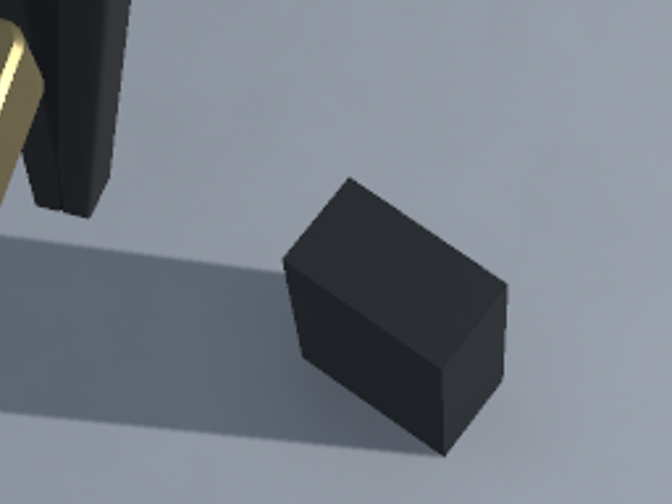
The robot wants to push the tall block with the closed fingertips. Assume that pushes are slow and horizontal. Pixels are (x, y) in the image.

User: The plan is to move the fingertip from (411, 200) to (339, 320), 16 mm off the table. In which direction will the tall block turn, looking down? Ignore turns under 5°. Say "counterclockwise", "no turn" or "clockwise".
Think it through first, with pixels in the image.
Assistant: In the image, it goes mostly down.
The center of mass is at (398, 323). Projected to the push's height, it's at (401, 352).
The push's line passes left of the center of mass.
Pushing down, left of the center of mass, turns it counterclockwise.
Answer: counterclockwise
